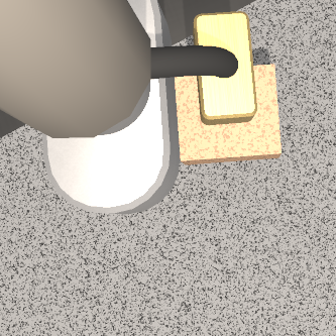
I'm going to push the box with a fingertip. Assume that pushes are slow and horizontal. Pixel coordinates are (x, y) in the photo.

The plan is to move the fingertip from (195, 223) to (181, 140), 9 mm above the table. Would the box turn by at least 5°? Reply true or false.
true
